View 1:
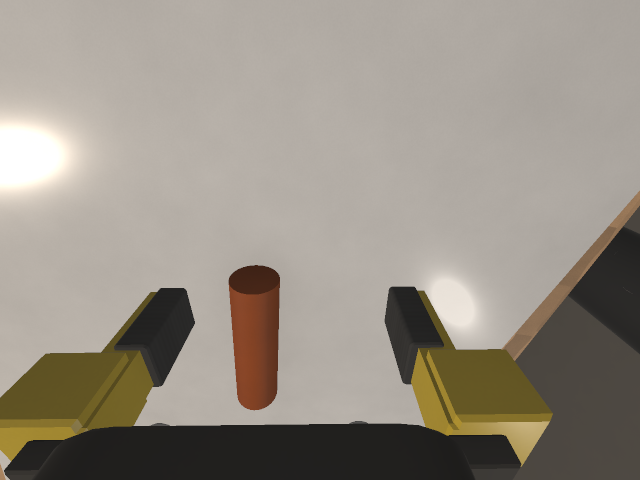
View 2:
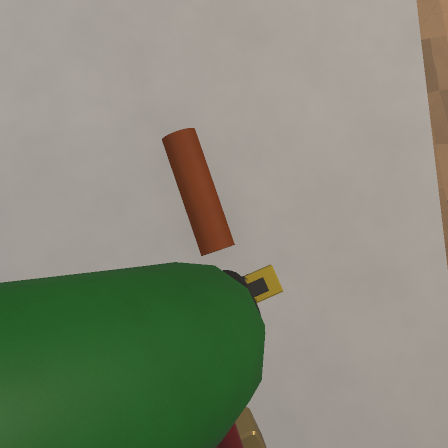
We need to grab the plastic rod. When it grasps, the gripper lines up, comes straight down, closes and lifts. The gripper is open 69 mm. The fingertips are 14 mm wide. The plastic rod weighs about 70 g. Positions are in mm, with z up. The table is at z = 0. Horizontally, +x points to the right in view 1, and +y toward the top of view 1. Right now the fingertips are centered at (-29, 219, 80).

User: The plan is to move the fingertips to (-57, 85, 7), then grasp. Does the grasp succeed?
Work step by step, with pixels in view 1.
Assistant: Open fingertips: (226, 376) and (313, 375)
Their height above the table: 7 mm
Way in: clear.
The fingers overlap it by 24 mm from their tips.
Width at the pads: 29 mm
Once gripped, the pads press on it head-on.
Weight: about 70 g
Center of mass: (256, 341), 49 mm horizontally from the middle of where it's gripped
The pads can hold that.
Answer: Yes.
